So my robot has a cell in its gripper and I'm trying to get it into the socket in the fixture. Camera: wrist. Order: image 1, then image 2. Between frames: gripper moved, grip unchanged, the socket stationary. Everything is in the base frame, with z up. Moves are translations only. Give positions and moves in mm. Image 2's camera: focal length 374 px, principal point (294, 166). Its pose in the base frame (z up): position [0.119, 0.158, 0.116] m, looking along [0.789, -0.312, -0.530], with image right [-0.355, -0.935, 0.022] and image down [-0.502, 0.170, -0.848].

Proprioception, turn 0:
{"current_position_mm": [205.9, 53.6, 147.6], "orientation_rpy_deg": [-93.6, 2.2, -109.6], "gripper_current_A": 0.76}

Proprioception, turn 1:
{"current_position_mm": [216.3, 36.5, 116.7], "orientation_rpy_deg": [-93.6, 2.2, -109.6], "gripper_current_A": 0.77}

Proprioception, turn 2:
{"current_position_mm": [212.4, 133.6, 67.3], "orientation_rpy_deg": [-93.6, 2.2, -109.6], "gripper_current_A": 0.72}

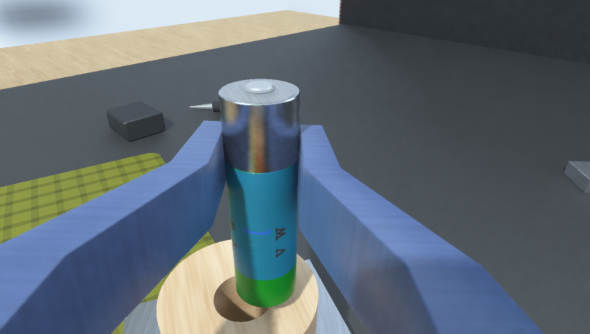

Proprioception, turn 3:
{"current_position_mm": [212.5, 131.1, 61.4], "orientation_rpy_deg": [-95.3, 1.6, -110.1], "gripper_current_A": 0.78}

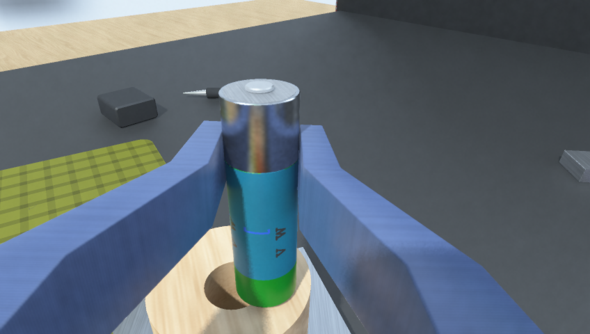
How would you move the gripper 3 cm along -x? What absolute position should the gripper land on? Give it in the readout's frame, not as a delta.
[182.5, 131.1, 61.4]

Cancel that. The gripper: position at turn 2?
[212.4, 133.6, 67.3]
